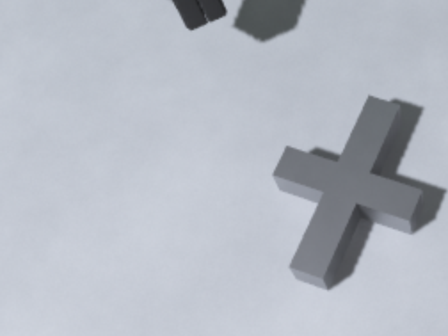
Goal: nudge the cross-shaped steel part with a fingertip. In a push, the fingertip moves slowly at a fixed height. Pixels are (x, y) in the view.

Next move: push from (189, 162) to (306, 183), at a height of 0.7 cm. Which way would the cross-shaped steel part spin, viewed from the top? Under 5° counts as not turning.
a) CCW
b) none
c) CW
b
